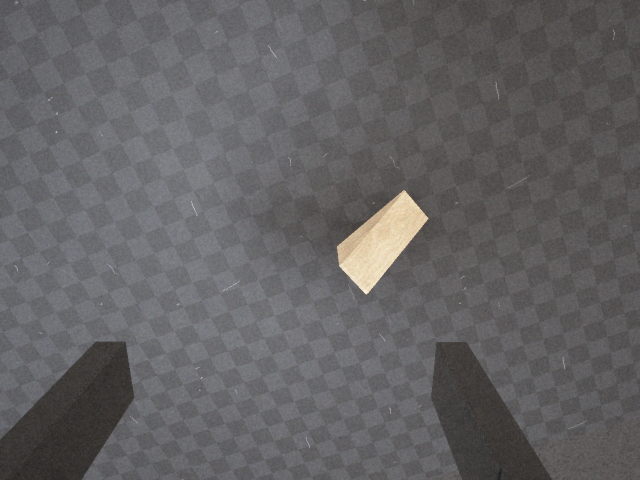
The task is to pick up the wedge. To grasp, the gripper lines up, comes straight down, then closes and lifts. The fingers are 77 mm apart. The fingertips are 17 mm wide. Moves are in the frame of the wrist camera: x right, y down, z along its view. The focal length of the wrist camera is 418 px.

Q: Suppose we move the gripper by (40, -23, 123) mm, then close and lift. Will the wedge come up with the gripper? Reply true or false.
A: false

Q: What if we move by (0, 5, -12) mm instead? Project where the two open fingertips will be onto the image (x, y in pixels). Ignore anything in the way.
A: (107, 406) and (447, 407)

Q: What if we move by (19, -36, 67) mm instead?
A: (248, 234) and (434, 234)

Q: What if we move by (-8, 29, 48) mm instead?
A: (168, 407) and (376, 407)

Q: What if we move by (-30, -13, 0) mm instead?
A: (12, 319) and (313, 320)

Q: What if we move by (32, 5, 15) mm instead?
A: (263, 371) and (529, 372)

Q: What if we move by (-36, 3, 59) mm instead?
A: (106, 330) and (300, 330)
